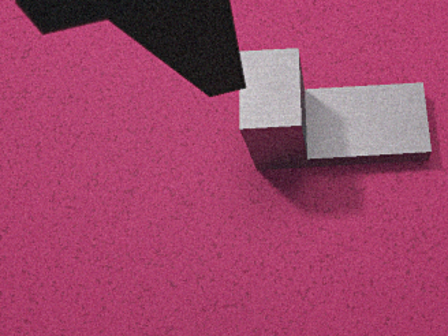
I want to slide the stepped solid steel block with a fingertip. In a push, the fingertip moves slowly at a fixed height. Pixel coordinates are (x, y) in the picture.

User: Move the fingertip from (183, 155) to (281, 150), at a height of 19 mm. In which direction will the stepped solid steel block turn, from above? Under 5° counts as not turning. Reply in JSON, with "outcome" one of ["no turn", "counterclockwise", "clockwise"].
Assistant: {"outcome": "counterclockwise"}
